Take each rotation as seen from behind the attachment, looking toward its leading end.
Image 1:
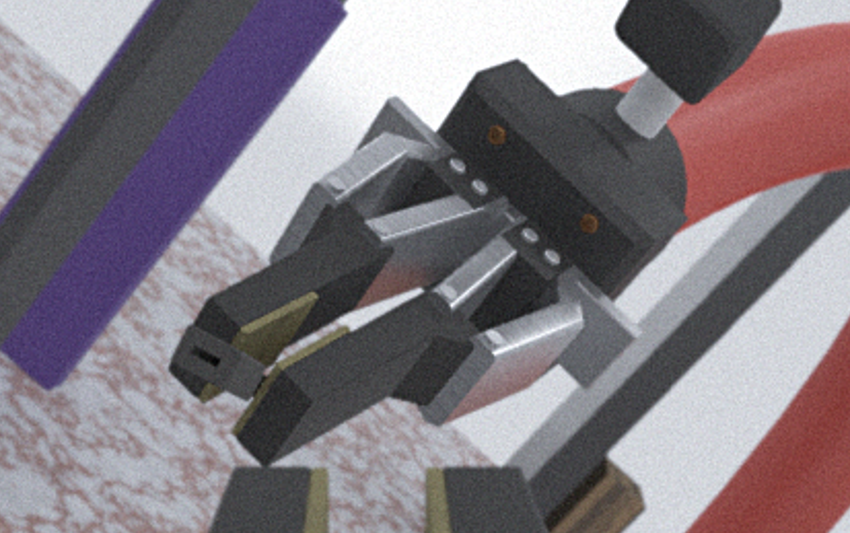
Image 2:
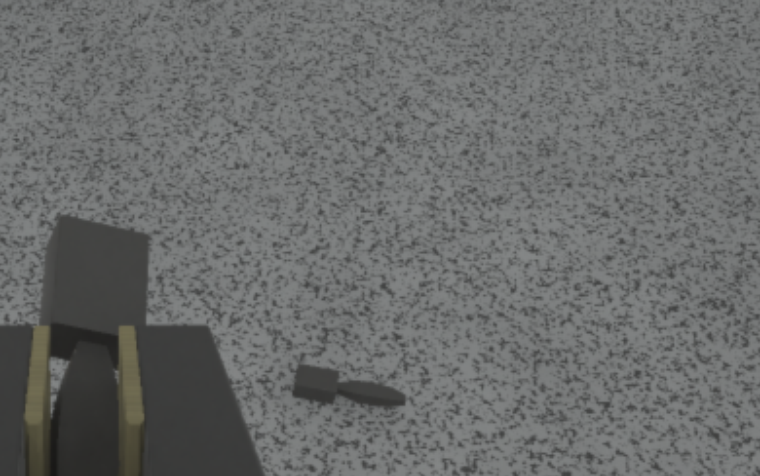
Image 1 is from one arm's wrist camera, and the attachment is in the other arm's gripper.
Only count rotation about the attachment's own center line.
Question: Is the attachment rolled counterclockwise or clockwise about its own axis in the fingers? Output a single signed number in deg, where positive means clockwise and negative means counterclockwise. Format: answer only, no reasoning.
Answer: 16.5
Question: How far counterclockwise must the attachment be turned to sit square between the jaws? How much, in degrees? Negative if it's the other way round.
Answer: 16.5
